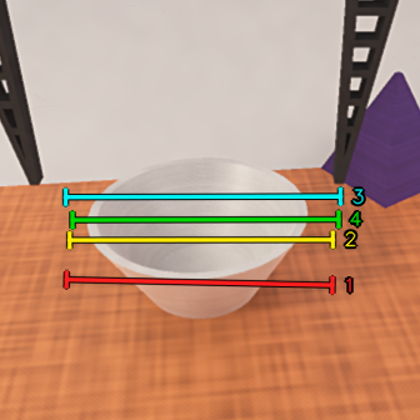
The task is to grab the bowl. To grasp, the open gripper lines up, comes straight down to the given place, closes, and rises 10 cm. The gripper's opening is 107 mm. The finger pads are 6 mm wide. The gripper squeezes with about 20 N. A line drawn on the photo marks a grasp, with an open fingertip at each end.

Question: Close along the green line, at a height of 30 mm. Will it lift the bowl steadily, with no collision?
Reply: Yes
